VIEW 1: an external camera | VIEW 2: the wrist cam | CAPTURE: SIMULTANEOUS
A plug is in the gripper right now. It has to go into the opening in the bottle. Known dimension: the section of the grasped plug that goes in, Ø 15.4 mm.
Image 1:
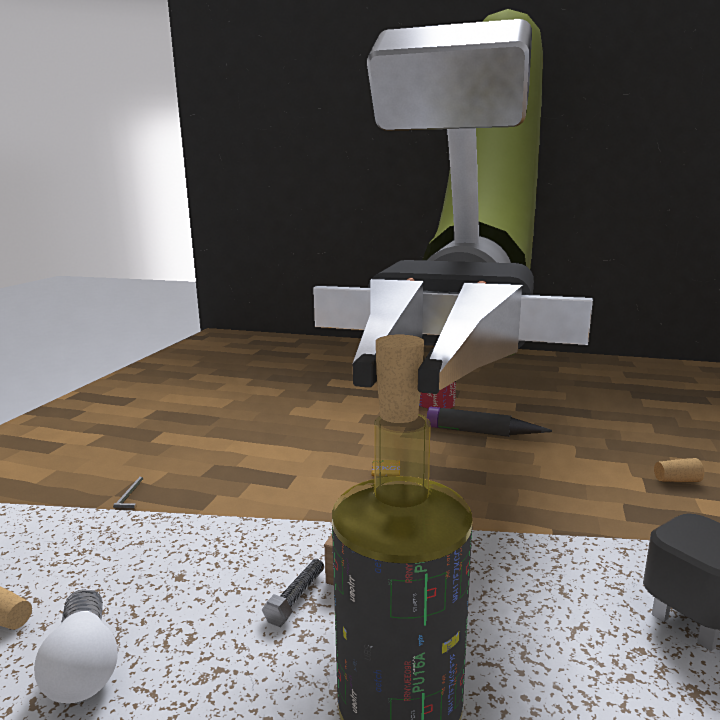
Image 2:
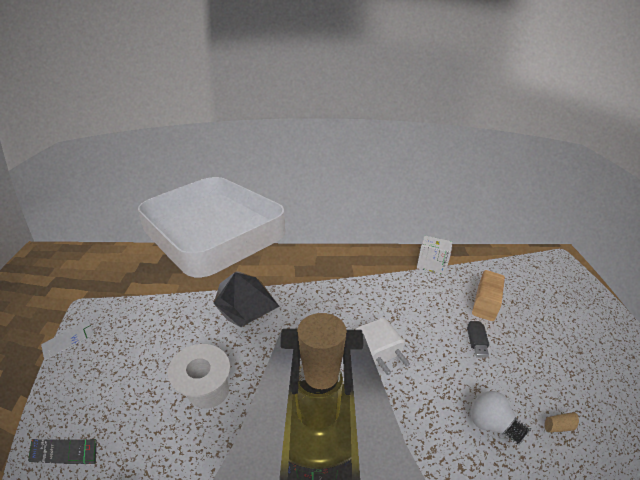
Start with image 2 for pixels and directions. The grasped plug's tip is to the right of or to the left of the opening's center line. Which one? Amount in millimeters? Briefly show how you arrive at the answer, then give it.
Lower end at (321, 375), opening at (318, 377)
Gap along the axis ≈ 2.1 mm
Pushed straight in, it lands at (321, 378)
Its miss has a component of 3.2 px right
Scale that way ≈ 2.53 px/mm
Offset = 3.2 / 2.53 = 1.3 mm
Final answer: 1.3 mm right
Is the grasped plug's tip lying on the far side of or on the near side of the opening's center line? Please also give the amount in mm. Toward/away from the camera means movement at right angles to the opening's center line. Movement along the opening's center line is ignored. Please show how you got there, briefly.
Image 2: lower end at (321, 375), opening at (318, 377)
Image 1: lower end at (399, 415), opening at (402, 421)
Let g be the gap along the axis, d the offset away from image 2's camera, and s the offset to the right in image 2
s ≈ 1.3 mm
In image 2 it looks 0.8 mm out along the axis: 0.56 g + 0.83 d - 0.01 s = 0.8
In image 1 it looks 2.2 mm out along the axis: 0.92 g - 0.39 d + 0.09 s = 2.2
Solving: g = 2.1 mm, d = -0.4 mm
Final answer: 0.4 mm to the near side
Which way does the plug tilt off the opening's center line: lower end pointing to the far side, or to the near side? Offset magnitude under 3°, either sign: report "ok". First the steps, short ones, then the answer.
If it were straight, the plug would be seen about 34° from end-on
It's seen about 34° from end-on
Its back end leans 34 - 34 = 0°
Final answer: ok
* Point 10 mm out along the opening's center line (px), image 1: (402, 395)
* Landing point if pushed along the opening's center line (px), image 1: (399, 420)
